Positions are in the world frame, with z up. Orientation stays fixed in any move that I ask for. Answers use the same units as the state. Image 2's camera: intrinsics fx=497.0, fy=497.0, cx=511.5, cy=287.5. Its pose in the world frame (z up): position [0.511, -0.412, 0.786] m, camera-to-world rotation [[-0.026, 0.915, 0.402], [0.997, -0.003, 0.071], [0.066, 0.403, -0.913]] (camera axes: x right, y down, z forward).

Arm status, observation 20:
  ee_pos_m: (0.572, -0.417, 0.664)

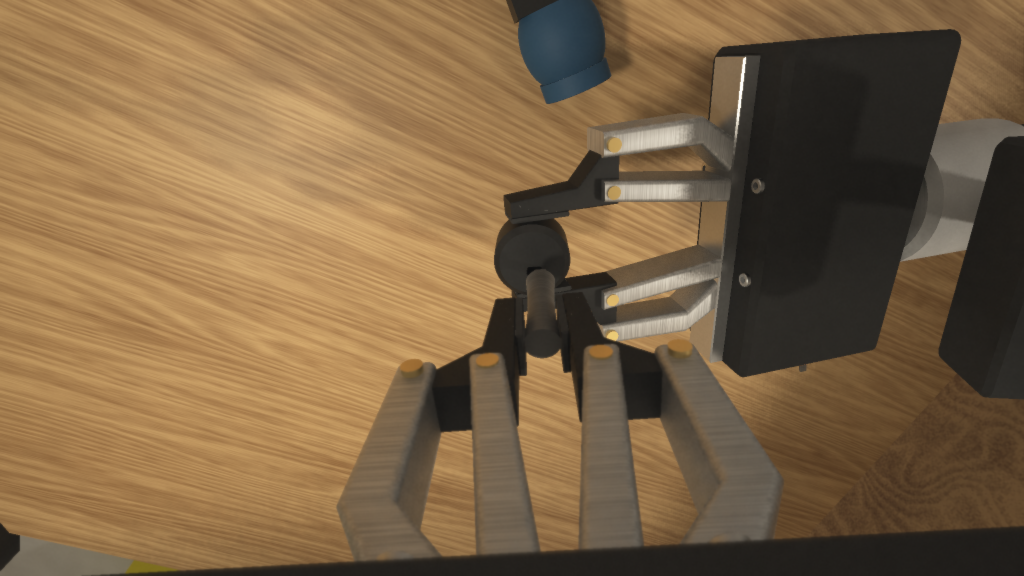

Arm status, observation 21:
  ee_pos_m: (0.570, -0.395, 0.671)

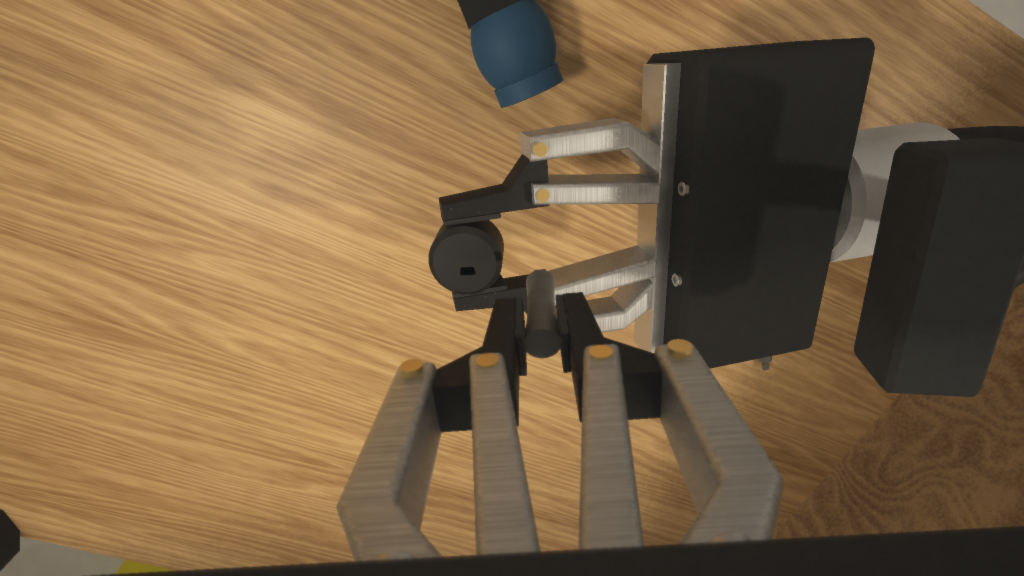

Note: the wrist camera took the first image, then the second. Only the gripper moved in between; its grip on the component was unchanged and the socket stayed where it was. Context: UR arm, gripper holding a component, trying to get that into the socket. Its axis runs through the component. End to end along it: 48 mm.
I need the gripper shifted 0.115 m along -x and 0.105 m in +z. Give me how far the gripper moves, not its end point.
(-0.115, 0.000, 0.105)
